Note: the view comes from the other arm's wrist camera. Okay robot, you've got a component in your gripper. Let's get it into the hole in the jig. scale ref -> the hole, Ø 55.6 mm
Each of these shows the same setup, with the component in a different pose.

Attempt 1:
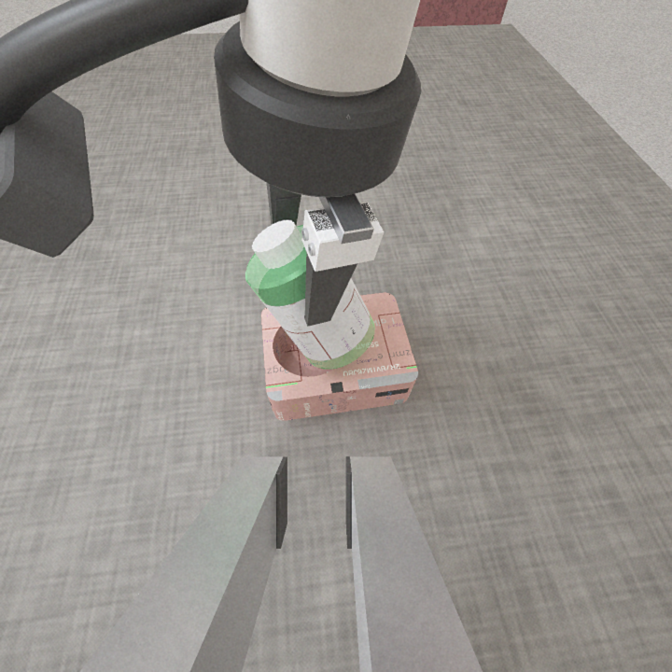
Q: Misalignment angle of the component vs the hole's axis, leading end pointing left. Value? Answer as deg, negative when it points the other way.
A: -25
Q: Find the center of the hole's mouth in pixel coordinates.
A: (309, 343)

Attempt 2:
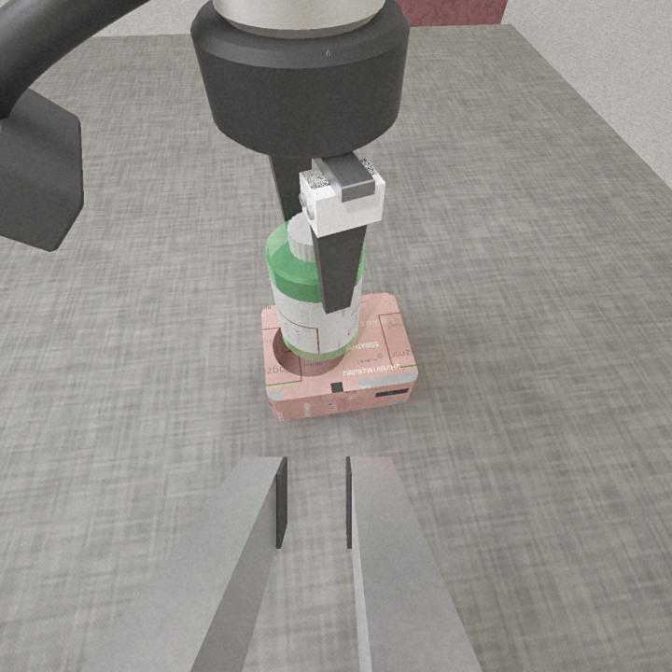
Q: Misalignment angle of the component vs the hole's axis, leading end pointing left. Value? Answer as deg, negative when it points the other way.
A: -1
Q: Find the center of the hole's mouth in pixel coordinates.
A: (309, 343)

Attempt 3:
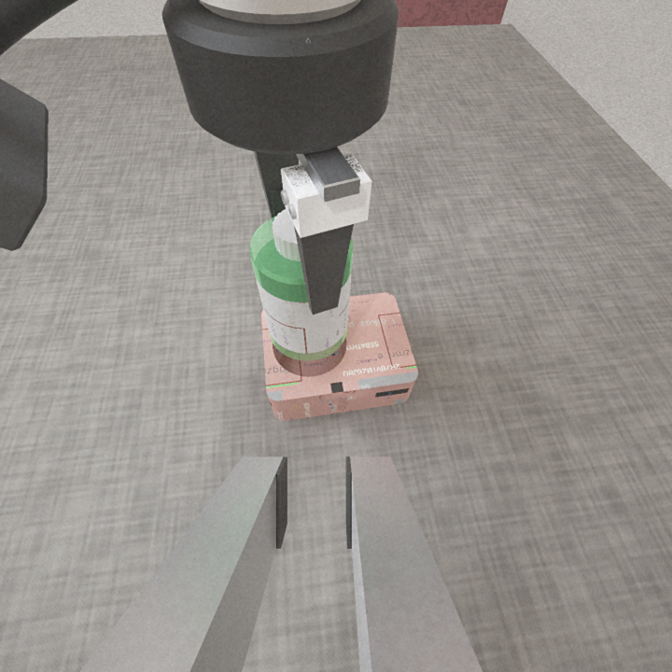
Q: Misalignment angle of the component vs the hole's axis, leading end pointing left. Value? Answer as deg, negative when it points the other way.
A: 0
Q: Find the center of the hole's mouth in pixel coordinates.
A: (309, 343)

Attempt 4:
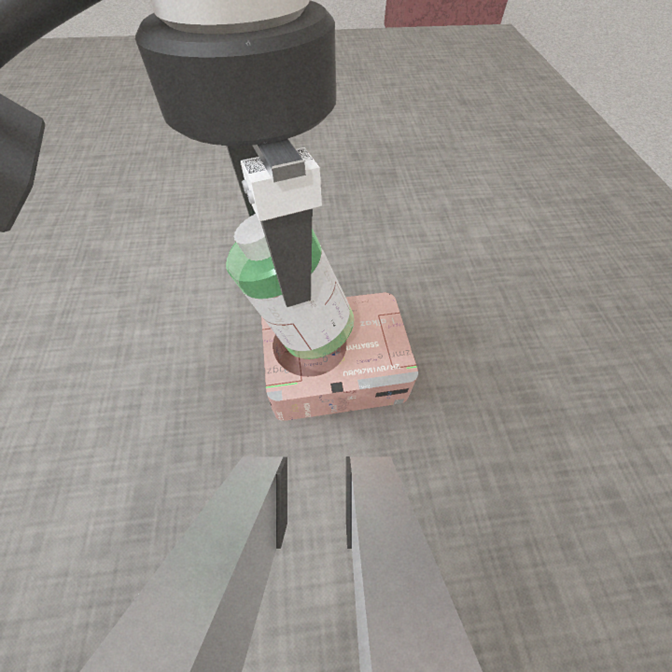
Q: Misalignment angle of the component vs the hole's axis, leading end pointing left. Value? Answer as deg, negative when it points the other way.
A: -20
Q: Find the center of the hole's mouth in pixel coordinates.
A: (309, 343)

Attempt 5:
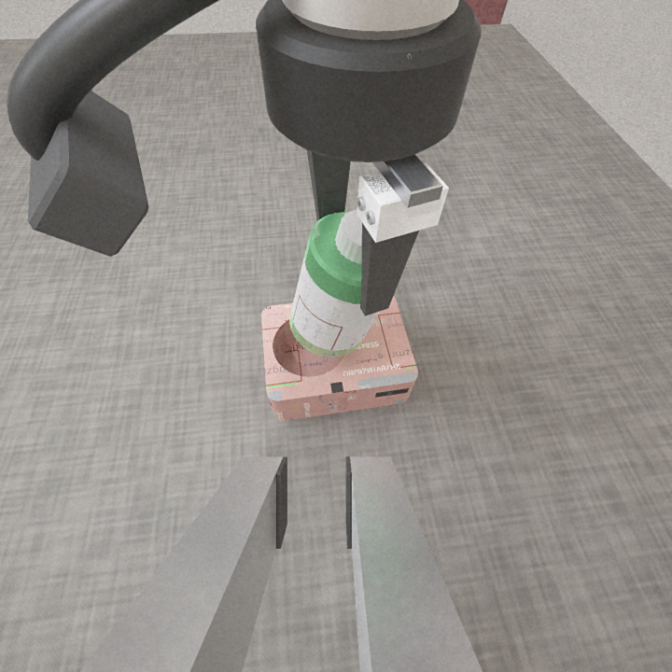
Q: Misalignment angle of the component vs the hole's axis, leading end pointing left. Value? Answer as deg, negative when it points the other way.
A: 13
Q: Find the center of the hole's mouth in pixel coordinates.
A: (309, 343)

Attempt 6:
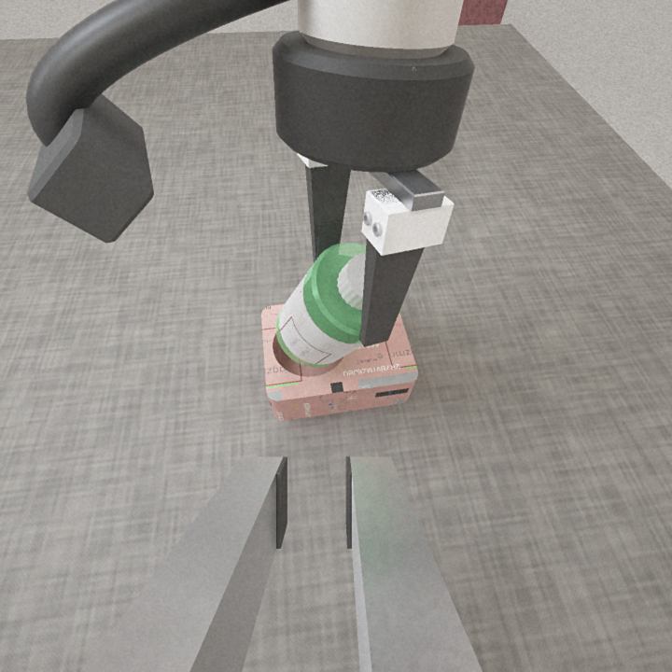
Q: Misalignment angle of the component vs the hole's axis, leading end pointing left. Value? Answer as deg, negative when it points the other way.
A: 20
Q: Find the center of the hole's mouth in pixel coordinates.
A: (309, 343)

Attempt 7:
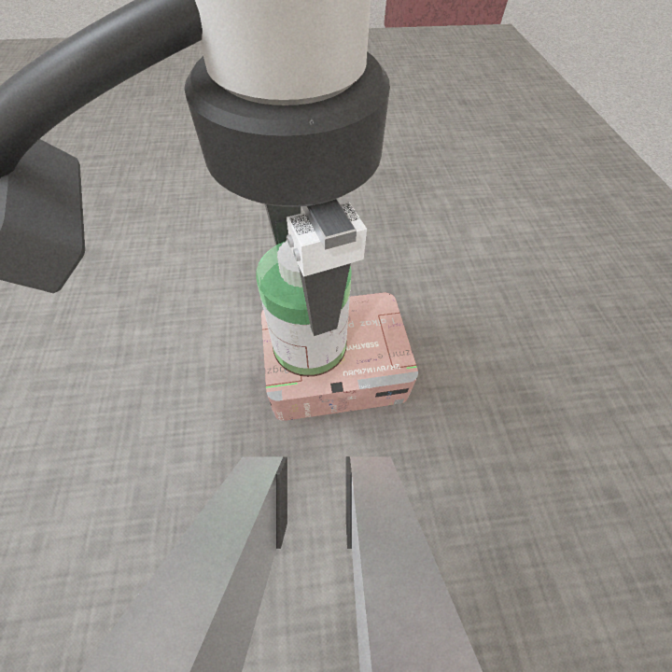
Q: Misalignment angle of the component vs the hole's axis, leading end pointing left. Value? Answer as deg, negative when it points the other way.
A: 0
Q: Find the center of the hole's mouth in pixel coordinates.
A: (309, 343)

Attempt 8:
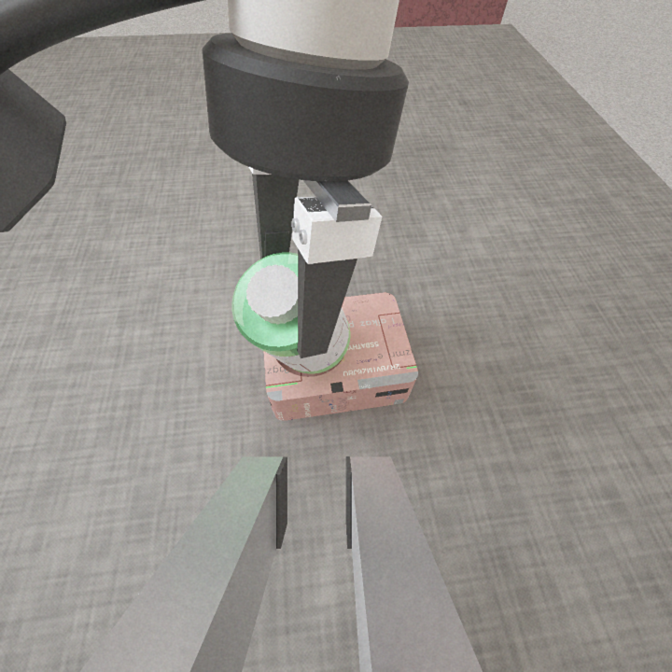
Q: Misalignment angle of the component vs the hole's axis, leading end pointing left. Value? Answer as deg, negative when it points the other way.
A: -11
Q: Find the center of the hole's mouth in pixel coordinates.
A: (309, 343)
